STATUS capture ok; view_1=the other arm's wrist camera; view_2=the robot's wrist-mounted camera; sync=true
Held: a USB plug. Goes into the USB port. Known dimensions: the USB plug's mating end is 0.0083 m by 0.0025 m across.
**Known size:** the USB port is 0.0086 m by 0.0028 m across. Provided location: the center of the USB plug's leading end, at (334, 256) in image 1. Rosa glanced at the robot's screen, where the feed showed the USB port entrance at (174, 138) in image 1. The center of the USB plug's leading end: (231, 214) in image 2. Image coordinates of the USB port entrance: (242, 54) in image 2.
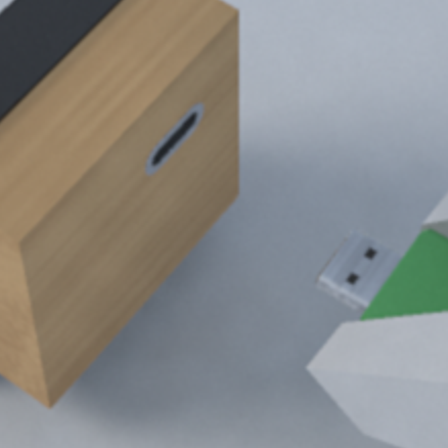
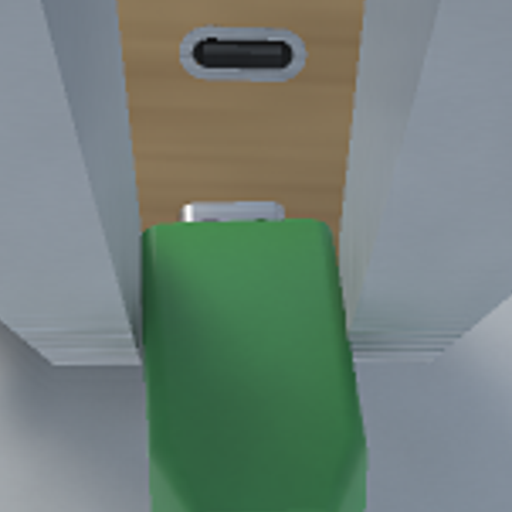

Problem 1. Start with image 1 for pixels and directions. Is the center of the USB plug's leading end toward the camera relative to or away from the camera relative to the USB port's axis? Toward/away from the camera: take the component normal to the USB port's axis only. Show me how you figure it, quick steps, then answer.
Image 1: tip at (334, 256), USB port at (174, 138)
Image 2: tip at (231, 214), USB port at (242, 54)
Let g be the gap along the axis, d the offset away from image 1's camera, and s the offset downward in image 1
s ≈ 1.8 mm
In image 1 it looks 21.5 mm out along the axis: 0.93 g + 0.37 d = 21.5
In image 2 it looks 12.0 mm out along the axis: 0.47 g + 0.81 d + 0.35 s = 12.0
Solving: g = 22.8 mm, d = 0.8 mm
Answer: Away
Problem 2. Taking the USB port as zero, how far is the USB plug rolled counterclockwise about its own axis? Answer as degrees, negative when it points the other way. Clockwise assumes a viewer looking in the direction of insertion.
3
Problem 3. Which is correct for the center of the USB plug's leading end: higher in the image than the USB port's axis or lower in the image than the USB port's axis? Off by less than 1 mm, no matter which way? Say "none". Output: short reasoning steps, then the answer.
Tip at (334, 256), USB port at (174, 138)
Gap along the axis ≈ 22.8 mm
Pushed straight in, it lands at (168, 153)
Its miss has a component of 15.6 px down in the image
Scale that way ≈ 8.83 px/mm
Offset = 15.6 / 8.83 = 1.8 mm
Answer: Lower
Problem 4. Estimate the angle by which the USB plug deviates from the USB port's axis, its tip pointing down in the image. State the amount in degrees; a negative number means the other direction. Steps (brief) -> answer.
Tip at (334, 256)
10 mm back along its center line: (415, 302)
If it were straight, that would be at (413, 305)
The difference has a component of 3.6 px up in the image
At about 9.44 px/mm, that's 3.6 / 9.44 = 0.4 mm
Its rear end leans asin(0.4 / 10) = 2° that way, so its tip points down in the image
Answer: 2
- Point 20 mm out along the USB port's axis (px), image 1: (320, 228)
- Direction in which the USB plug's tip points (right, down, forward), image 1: [-0.81, -0.45, 0.38]
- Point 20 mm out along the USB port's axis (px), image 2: (246, 179)
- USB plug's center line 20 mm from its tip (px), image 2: (246, 366)
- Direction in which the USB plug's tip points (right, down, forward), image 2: [-0.06, -0.66, 0.75]
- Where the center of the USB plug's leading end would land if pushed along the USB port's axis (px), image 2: (227, 69)
